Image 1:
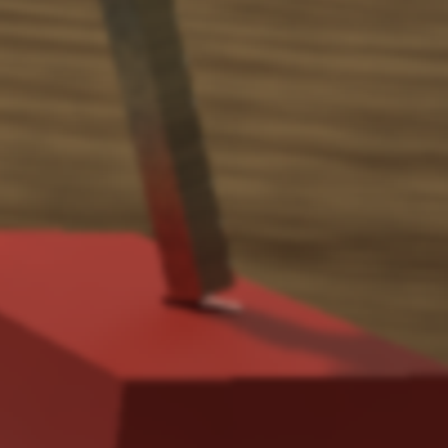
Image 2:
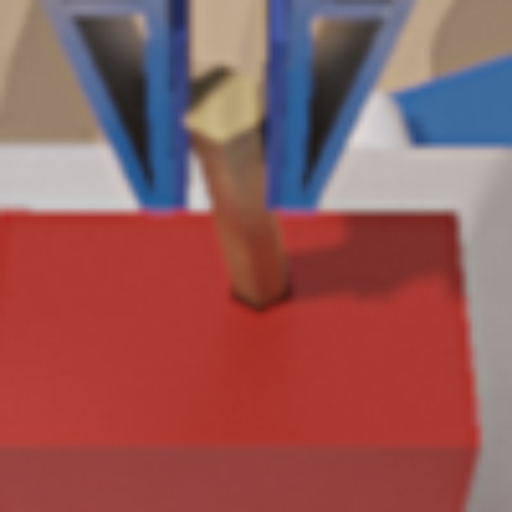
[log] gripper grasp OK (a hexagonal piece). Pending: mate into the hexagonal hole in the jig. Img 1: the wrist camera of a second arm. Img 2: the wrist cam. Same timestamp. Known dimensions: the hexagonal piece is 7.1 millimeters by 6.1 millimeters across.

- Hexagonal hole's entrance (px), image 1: [202, 304]
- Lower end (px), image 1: [202, 288]
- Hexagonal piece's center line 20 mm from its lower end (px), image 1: [153, 72]
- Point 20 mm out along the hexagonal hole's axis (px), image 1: [230, 83]
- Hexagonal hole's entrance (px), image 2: [260, 285]
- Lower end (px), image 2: [260, 279]
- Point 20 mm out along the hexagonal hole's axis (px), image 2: [263, 187]
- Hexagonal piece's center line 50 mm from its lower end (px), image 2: [232, 151]
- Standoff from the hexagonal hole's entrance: 1.6 mm
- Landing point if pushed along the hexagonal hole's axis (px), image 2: [260, 286]
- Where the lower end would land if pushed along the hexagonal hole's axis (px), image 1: [200, 304]
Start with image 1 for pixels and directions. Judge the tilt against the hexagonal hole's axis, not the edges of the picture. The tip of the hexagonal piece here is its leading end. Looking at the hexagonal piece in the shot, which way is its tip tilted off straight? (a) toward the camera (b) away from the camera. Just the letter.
b
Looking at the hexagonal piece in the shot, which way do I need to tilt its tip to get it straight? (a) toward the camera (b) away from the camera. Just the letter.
a
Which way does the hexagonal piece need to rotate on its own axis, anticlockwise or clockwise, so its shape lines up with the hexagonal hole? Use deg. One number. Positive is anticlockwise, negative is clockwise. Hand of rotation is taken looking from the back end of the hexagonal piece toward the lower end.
0
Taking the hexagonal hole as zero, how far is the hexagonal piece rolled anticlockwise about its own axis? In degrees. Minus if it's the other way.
0
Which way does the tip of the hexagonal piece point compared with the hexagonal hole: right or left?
Right
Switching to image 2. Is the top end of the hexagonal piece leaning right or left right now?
Left
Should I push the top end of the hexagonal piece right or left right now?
Right
